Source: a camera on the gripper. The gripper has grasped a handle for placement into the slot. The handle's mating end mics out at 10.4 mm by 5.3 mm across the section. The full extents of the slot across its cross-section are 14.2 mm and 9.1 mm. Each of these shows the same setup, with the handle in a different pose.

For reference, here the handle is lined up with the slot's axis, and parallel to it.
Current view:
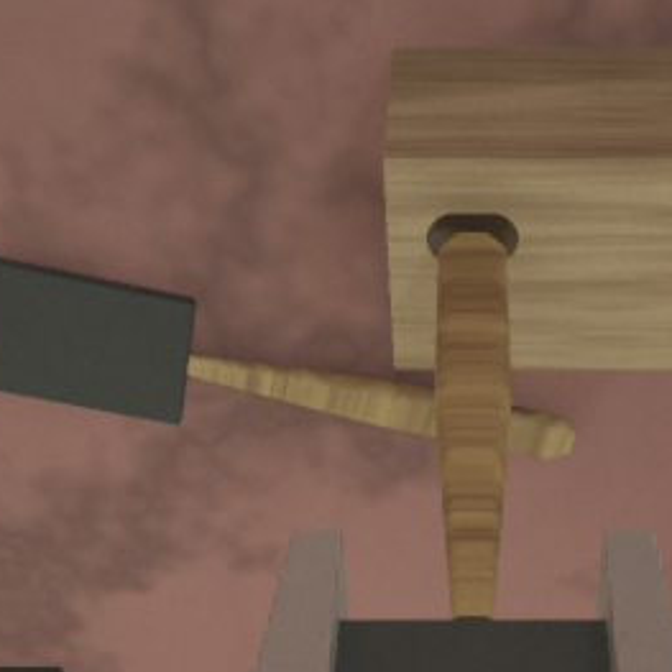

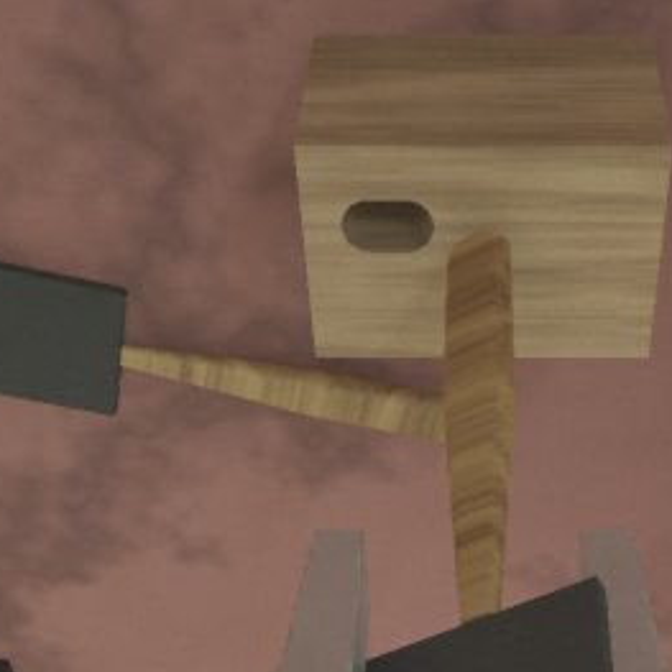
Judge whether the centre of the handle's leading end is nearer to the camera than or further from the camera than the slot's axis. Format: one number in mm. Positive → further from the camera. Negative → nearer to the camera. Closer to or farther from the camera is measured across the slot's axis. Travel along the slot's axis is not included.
0.9
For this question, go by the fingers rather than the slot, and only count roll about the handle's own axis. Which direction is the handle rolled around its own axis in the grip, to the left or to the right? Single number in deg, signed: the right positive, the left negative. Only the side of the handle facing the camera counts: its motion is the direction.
-29
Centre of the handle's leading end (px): (478, 241)
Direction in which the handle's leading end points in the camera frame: [0.00, -0.73, 0.68]
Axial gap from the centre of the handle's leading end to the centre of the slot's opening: 1.6 mm

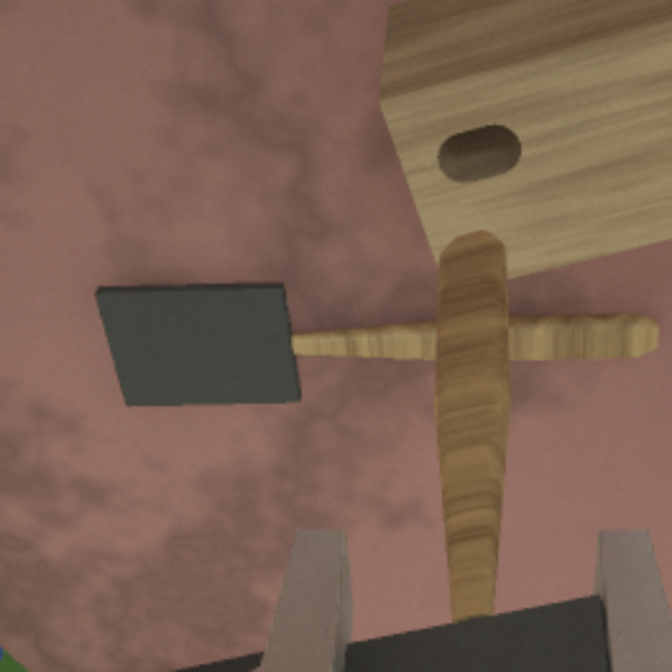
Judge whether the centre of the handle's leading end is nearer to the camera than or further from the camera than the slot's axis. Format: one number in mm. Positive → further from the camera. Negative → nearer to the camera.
0.3
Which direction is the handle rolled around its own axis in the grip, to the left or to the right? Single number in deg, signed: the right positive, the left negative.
-16
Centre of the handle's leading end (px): (472, 241)
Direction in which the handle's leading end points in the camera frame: [0.00, -0.73, 0.68]
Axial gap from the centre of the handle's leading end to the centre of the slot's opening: 26.2 mm

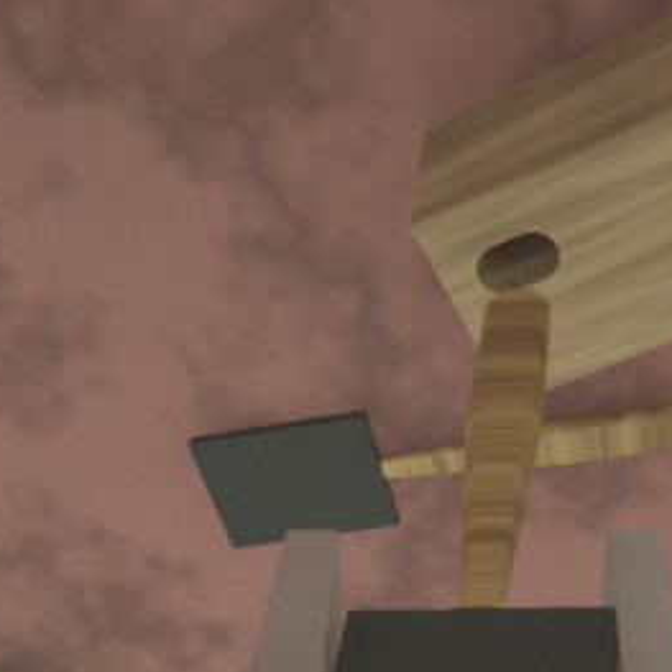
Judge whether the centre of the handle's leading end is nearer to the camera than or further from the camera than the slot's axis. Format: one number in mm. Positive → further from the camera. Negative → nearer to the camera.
-0.2
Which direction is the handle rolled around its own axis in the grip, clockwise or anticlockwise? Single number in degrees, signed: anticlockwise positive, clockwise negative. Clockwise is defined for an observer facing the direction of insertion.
5
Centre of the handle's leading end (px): (519, 299)
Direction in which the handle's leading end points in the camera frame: [0.08, -0.63, 0.77]
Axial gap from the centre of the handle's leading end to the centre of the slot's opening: 11.6 mm

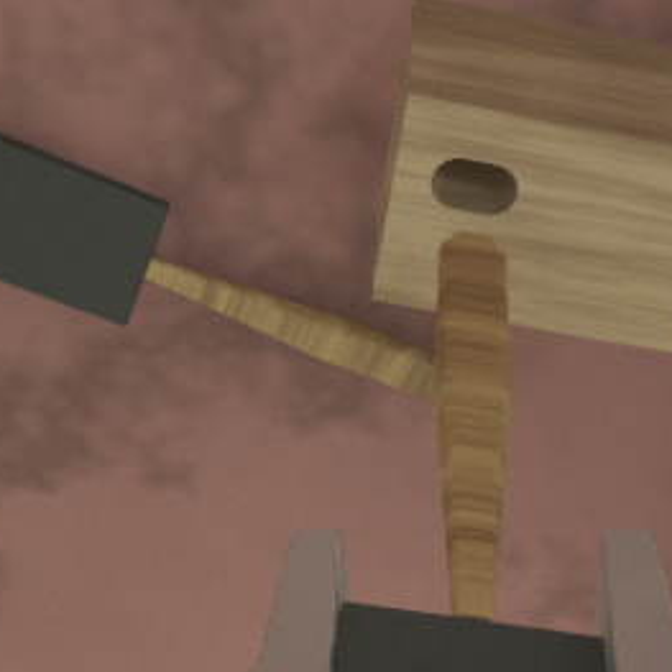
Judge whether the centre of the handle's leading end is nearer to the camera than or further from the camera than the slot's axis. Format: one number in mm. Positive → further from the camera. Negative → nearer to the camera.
0.0
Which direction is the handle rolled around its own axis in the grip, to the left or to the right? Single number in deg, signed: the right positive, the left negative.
12
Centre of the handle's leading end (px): (472, 241)
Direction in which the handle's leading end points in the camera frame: [0.00, -0.73, 0.68]
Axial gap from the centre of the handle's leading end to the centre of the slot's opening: 16.1 mm

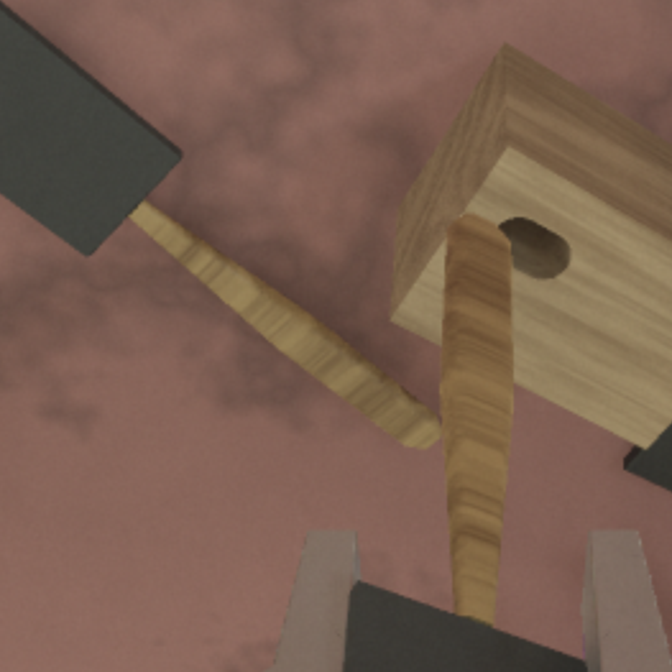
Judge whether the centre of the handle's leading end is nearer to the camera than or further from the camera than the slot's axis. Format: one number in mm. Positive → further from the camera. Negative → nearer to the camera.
-12.7
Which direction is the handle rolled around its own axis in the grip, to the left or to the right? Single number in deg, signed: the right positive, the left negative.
28
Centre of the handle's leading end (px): (479, 226)
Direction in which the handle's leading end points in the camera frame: [0.01, -0.76, 0.65]
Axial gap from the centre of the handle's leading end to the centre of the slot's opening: 13.2 mm

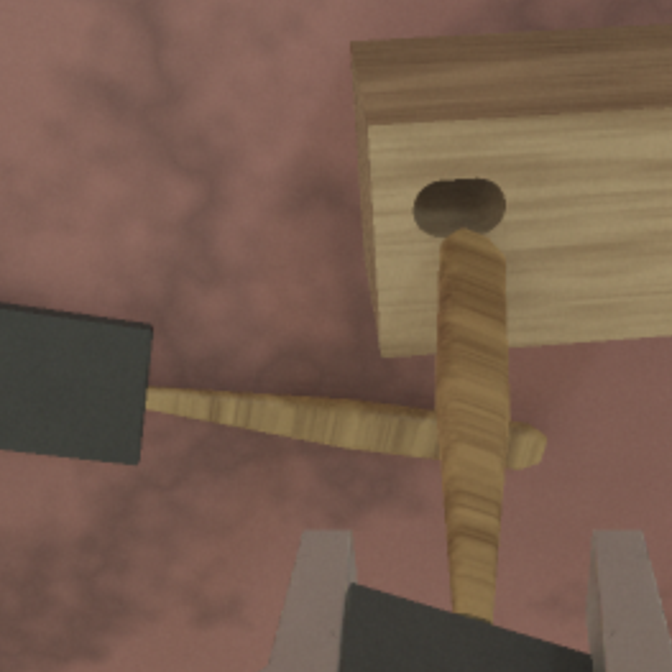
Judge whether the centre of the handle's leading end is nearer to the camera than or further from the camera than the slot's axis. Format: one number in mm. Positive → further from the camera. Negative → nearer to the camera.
5.6
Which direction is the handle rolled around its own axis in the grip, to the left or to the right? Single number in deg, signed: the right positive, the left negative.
24
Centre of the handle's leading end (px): (472, 241)
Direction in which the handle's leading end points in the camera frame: [0.00, -0.73, 0.68]
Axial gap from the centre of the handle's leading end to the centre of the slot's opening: 0.6 mm

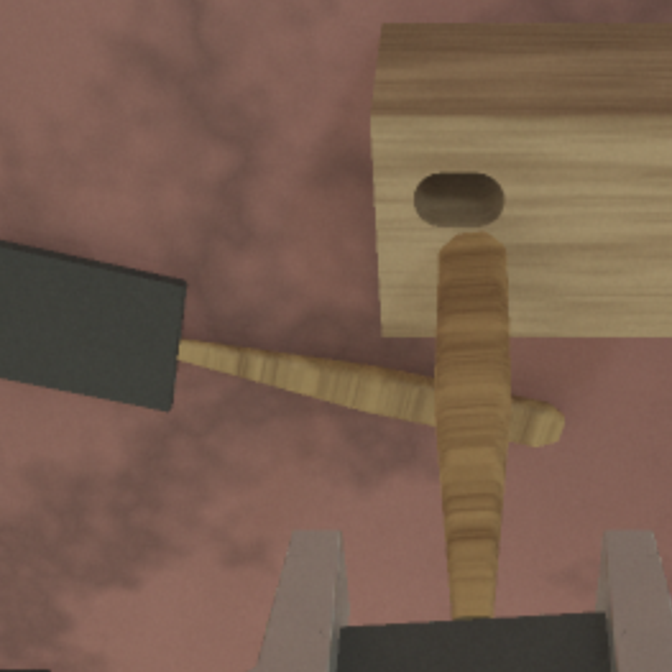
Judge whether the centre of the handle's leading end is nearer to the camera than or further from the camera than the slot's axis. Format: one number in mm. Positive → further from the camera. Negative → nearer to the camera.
3.4
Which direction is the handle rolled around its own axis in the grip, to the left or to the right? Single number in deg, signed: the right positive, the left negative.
-5
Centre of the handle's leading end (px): (472, 241)
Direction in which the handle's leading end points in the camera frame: [0.00, -0.73, 0.68]
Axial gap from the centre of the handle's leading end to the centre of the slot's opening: 6.5 mm
